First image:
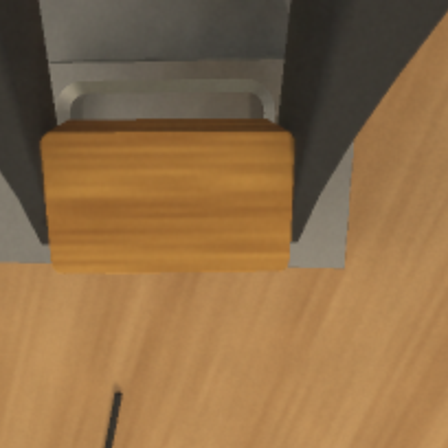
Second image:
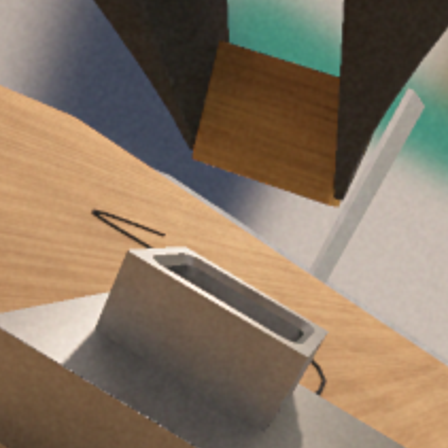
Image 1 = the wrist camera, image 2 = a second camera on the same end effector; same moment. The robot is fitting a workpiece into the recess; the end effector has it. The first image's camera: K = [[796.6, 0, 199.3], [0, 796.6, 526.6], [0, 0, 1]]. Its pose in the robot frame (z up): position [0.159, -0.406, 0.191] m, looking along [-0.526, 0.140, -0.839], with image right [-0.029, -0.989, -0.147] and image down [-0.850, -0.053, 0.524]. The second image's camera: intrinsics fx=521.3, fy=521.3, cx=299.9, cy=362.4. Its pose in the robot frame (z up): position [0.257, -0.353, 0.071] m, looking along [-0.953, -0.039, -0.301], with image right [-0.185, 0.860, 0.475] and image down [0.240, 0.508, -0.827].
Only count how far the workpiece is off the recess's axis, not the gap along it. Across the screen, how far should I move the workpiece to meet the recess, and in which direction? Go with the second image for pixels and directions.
5.1 mm to the right
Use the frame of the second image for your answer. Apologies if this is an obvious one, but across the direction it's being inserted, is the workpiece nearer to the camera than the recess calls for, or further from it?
further
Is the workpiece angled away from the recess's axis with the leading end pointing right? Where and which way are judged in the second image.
Yes
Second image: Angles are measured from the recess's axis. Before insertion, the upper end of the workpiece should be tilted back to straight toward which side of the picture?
Right
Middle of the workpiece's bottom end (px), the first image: (169, 181)
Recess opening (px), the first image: (165, 158)
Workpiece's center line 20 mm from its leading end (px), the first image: (169, 201)
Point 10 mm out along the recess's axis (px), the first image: (153, 166)
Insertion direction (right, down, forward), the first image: [0.15, -0.52, 0.84]
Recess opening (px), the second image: (238, 295)
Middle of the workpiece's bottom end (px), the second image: (268, 184)
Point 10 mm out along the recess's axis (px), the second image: (258, 256)
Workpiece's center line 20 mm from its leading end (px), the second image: (296, 86)
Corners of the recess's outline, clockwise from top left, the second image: (156, 260), (193, 256), (309, 325), (293, 341)
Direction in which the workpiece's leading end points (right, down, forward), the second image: [-0.31, 0.90, 0.31]
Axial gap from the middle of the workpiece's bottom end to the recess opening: 24.8 mm
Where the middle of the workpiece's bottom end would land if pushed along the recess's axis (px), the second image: (219, 283)
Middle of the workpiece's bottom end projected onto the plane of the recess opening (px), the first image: (194, 158)
